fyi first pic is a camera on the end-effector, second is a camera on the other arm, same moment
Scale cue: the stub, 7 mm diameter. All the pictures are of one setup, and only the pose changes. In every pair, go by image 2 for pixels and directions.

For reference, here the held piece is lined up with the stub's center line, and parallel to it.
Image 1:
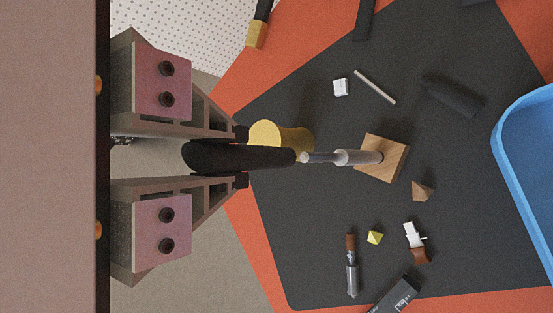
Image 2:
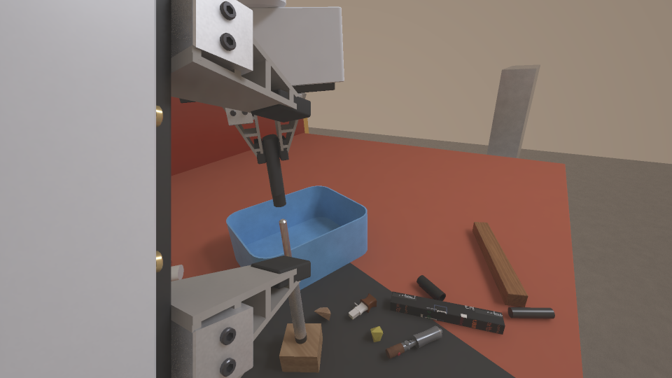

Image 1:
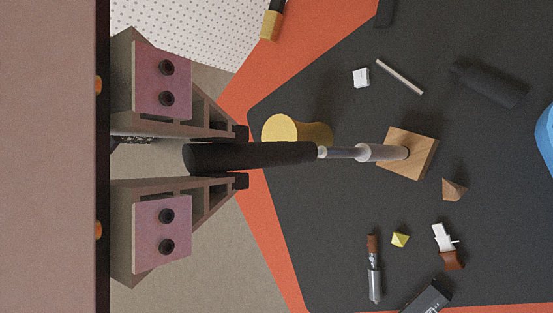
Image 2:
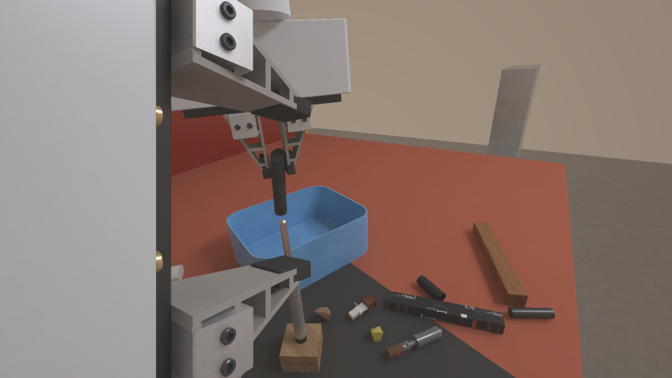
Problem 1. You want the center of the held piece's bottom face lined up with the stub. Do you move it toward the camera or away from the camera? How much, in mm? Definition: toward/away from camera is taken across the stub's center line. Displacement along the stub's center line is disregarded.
Away, 0.1 mm

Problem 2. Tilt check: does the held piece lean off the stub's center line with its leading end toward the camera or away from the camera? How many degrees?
Away, 17°
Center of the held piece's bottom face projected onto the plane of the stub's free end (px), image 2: (282,220)
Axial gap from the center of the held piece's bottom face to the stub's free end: 8.8 mm

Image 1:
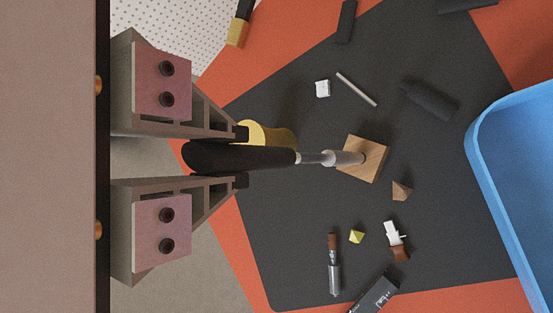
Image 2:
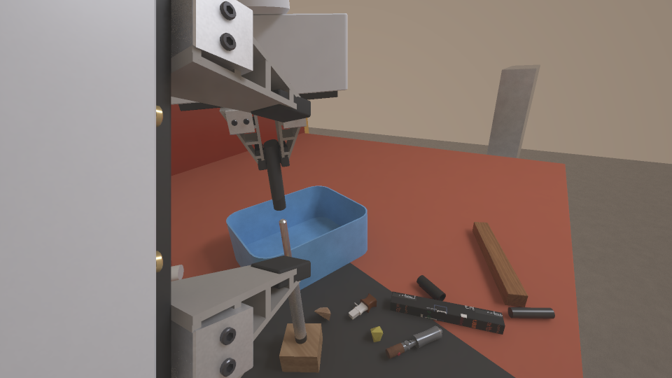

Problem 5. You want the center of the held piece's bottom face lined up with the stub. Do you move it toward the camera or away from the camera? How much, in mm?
Toward, 1.8 mm

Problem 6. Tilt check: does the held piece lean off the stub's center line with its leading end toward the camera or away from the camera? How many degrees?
Away, 5°
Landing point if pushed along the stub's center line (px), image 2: (281,219)
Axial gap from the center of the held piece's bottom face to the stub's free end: 12.1 mm

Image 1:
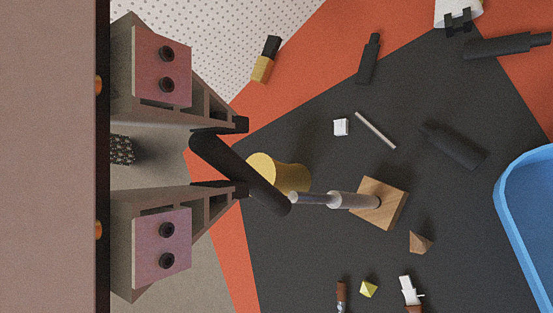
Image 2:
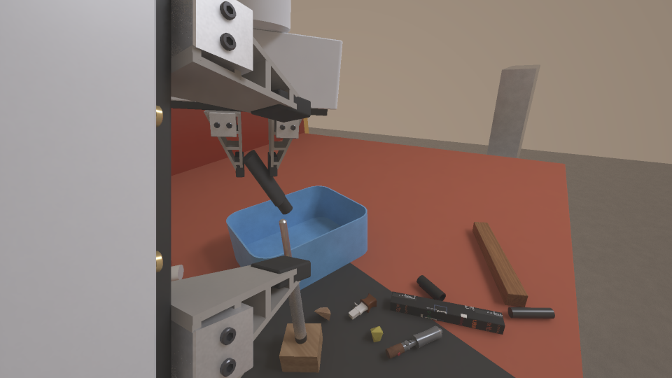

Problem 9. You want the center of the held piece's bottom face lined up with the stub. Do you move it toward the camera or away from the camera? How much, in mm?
Toward, 0.9 mm

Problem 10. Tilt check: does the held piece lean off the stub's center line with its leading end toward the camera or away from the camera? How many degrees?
Away, 2°
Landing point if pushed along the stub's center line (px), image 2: (288,218)
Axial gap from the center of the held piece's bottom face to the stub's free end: 8.4 mm
